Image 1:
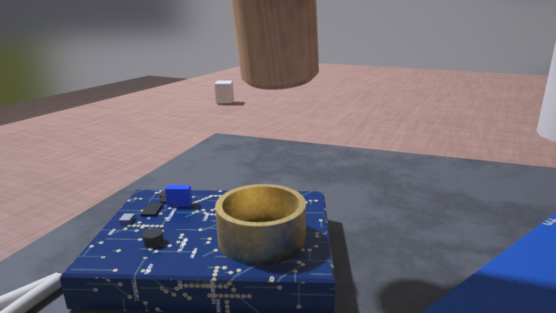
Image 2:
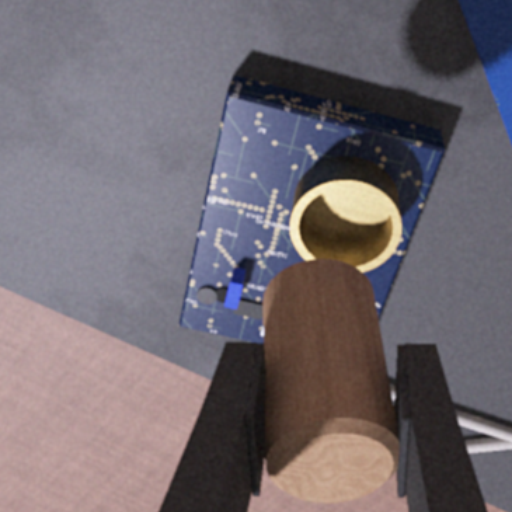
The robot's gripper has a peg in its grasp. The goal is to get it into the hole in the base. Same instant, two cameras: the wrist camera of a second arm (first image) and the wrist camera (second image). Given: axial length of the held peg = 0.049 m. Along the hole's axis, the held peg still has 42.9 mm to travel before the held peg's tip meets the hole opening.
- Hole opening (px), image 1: [260, 202]
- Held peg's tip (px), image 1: [280, 78]
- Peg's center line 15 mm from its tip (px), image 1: [276, 33]
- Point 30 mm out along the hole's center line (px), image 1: [258, 122]
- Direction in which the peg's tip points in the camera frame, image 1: [0.08, 0.88, 0.47]
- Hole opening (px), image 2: [345, 229]
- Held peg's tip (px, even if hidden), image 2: [318, 295]
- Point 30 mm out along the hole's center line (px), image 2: [344, 292]
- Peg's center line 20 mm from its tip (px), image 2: [324, 357]
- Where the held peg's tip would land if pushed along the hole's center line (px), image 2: [324, 202]
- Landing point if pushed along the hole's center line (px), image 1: [281, 193]

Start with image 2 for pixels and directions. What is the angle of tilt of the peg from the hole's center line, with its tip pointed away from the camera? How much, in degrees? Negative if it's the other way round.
-5

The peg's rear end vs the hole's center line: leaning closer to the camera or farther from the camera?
Farther

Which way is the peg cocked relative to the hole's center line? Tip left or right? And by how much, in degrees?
6 degrees left

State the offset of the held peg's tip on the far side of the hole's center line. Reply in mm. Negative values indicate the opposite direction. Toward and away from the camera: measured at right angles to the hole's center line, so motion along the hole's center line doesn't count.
-8.8

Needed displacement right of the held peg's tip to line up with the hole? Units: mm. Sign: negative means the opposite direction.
6.4

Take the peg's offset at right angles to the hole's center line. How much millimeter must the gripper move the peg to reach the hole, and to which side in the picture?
6.4 mm to the right
